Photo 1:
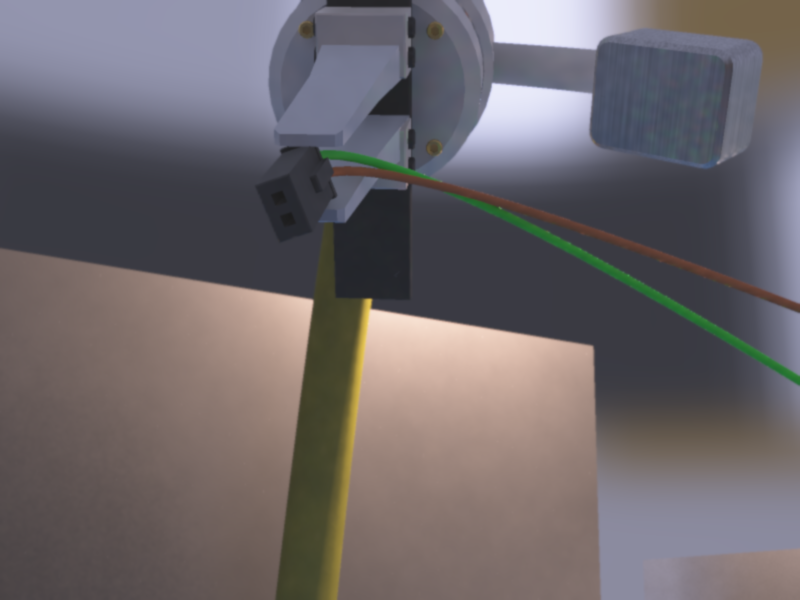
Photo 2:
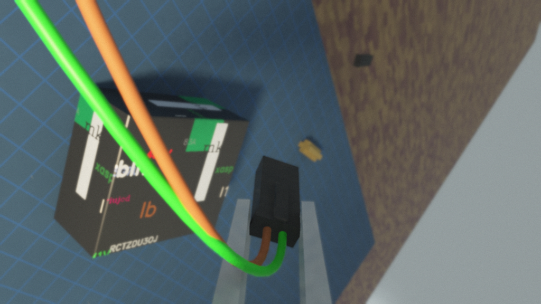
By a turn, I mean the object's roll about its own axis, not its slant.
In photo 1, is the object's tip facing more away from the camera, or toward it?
toward
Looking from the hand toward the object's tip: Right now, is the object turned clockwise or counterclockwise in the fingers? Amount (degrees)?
clockwise, 20°
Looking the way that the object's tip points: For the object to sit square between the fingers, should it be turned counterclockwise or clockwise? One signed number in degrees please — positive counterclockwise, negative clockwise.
20
